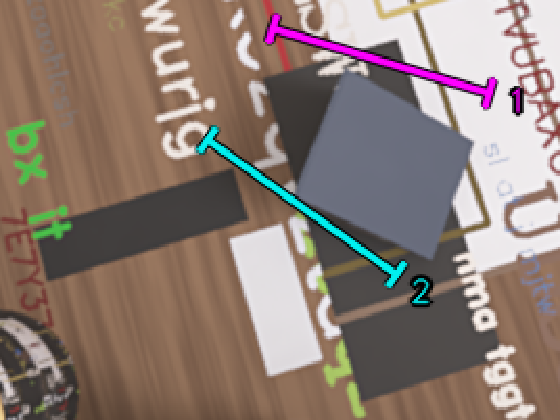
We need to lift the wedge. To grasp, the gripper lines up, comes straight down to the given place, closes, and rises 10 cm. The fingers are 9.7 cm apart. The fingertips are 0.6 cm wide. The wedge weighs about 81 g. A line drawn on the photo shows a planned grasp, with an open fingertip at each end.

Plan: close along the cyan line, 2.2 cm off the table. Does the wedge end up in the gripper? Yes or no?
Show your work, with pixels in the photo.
Open fingertips: (207, 139) and (396, 274)
Way in: clear.
The fingers overlap it by 2.5 cm from their tips.
They only catch its edge, so the first finger pushes it aside.
Answer: No
